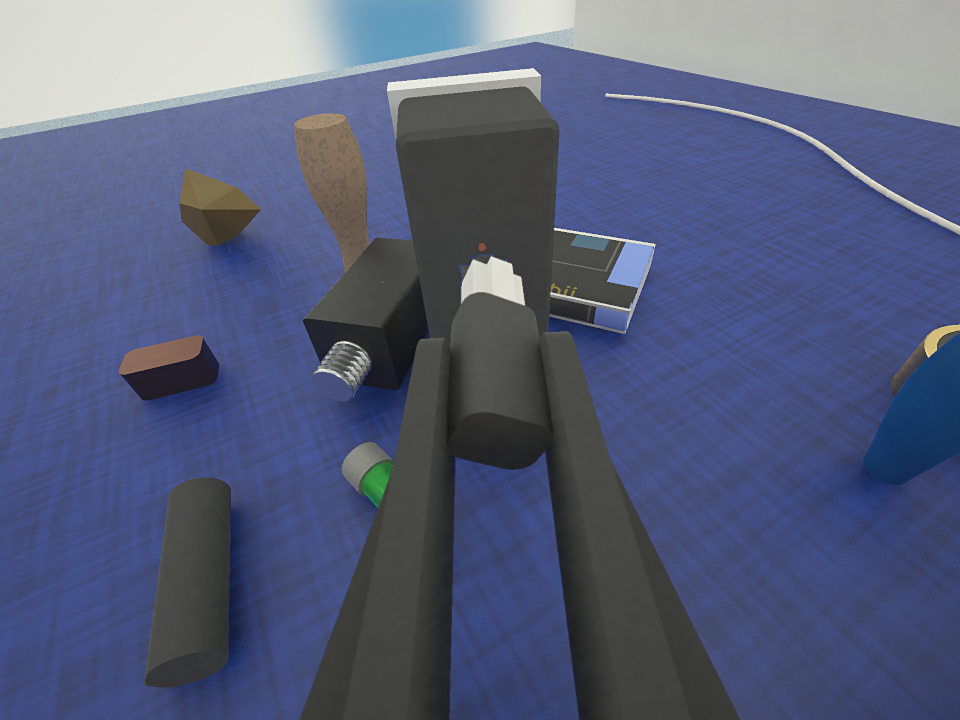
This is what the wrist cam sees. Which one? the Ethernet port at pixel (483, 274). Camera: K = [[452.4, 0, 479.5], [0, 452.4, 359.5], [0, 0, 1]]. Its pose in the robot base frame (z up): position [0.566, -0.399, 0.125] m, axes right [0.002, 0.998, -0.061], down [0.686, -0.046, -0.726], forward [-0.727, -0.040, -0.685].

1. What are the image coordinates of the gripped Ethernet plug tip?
(491, 279)
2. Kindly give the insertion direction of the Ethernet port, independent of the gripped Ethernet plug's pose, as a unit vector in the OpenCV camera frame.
[-0.12, -0.68, 0.73]
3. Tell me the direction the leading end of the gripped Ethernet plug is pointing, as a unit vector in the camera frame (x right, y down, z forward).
[-0.01, -0.69, 0.72]
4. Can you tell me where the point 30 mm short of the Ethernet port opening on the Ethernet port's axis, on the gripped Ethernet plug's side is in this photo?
(500, 346)
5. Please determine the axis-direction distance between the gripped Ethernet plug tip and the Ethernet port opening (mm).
20.3
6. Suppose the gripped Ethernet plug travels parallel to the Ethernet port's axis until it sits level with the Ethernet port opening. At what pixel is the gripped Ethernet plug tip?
(480, 236)
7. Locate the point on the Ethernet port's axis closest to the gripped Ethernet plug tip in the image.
(494, 320)
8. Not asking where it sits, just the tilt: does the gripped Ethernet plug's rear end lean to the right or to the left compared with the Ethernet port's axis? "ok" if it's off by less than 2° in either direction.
left
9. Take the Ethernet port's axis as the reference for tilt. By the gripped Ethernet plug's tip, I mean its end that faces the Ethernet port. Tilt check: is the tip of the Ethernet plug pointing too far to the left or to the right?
right
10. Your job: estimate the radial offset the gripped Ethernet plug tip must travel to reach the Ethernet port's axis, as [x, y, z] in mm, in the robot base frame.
[0.0, 0.2, -11.6]
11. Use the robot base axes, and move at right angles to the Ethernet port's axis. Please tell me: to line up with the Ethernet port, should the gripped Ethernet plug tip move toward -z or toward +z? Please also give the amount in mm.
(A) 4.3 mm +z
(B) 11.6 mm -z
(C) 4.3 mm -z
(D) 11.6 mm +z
B
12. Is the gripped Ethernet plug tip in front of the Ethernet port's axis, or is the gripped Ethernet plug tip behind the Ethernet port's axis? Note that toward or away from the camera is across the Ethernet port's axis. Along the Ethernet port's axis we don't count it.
in front
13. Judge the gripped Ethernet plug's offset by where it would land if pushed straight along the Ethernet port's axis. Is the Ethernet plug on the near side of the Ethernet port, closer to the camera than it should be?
Yes
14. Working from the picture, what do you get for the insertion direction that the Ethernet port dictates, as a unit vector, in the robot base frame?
[-0.99, -0.11, 0.00]
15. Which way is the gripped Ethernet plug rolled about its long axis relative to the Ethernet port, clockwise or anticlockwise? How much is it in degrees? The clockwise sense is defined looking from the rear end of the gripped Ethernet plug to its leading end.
26.4° clockwise
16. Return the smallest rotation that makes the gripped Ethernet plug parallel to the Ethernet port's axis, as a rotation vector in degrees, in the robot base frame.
[0, -1, 6]
